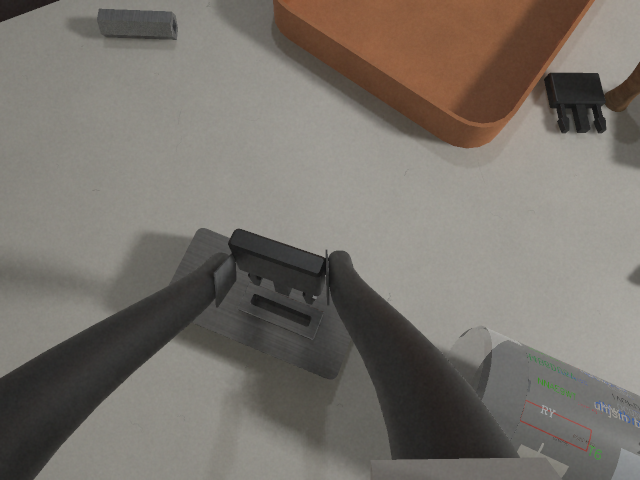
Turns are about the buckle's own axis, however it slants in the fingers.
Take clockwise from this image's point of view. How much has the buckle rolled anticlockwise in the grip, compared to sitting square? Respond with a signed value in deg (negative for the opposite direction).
-21
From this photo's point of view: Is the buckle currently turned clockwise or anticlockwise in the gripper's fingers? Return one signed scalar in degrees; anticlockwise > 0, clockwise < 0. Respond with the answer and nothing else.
-21
